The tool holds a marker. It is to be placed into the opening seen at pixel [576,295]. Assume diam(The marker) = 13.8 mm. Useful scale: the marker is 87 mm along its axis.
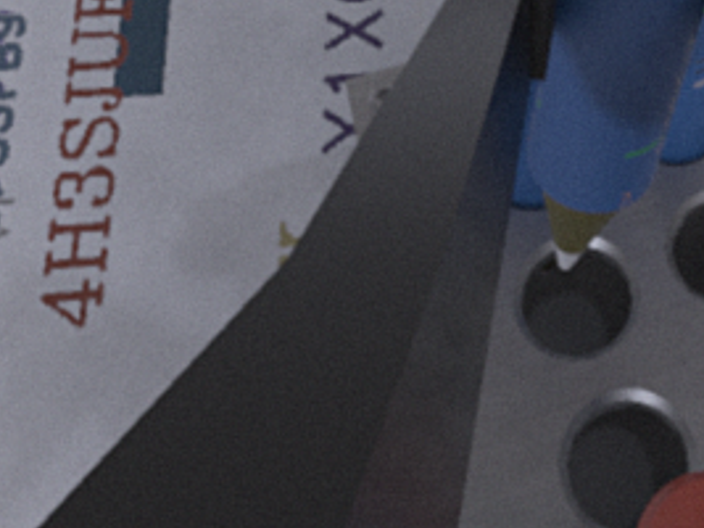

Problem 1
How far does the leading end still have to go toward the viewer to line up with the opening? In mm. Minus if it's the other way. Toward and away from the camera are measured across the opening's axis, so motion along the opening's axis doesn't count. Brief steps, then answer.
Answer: Leading end at (565, 263), opening at (576, 295)
Gap along the axis ≈ 27.7 mm
Pushed straight in, it lands at (571, 354)
Its miss has a component of 58.2 px toward the viewer
Scale that way ≈ 7.49 px/mm
Offset = 58.2 / 7.49 = 7.8 mm
Final answer: -7.8
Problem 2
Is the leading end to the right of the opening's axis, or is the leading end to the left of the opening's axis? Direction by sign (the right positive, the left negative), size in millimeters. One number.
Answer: -1.2
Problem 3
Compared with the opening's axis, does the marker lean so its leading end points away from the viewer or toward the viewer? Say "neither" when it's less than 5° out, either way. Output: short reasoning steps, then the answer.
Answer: Leading end at (565, 263)
30 mm back along its center line: (605, 99)
If it were straight, that would be at (555, 131)
The difference has a component of 31.2 px away from the viewer
At about 8.92 px/mm, that's 31.2 / 8.92 = 3.5 mm
Its tail end leans asin(3.5 / 30) = 7° that way, so its leading end points toward the viewer
Final answer: Toward
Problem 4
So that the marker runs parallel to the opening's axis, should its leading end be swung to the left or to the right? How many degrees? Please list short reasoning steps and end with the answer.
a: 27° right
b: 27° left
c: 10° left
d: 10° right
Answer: Leading end at (565, 263)
30 mm back along its center line: (605, 99)
If it were straight, that would be at (555, 131)
The difference has a component of 52.2 px to the right
At about 10.06 px/mm, that's 52.2 / 10.06 = 5.2 mm
Its tail end leans asin(5.2 / 30) = 10° that way, so its leading end points to the left
Final answer: d
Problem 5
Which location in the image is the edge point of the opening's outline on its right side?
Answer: (632, 290)
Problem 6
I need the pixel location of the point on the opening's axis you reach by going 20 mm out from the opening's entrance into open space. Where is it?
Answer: (572, 229)
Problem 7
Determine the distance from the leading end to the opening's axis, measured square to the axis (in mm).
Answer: 7.9
